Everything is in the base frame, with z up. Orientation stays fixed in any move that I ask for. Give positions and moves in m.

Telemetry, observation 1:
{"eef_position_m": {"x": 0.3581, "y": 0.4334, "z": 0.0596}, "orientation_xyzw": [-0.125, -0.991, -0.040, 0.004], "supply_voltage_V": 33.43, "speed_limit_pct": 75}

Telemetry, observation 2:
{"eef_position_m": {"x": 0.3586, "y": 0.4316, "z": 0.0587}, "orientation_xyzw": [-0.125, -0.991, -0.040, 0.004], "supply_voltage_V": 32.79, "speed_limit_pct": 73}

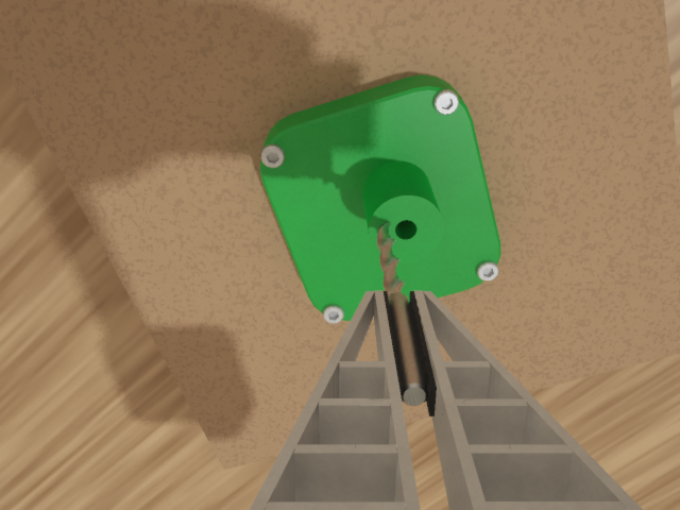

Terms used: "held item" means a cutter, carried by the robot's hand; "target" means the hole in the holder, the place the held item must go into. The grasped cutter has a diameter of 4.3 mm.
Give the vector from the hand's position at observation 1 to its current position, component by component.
{"x": 0.0005, "y": -0.0018, "z": -0.0009}
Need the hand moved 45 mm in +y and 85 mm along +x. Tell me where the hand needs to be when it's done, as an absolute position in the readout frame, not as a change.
{"x": 0.4436, "y": 0.4766, "z": 0.0587}
